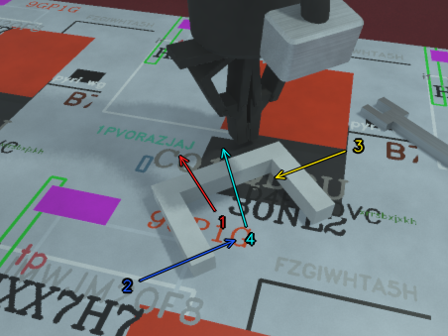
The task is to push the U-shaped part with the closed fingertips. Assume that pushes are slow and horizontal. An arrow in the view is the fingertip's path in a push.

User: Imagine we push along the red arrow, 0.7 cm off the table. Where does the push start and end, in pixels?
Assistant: From (214, 210) to (180, 156)

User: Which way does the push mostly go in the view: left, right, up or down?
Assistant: up

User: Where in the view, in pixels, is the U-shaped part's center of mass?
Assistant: (235, 192)

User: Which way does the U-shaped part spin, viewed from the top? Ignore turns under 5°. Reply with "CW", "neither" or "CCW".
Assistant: CW
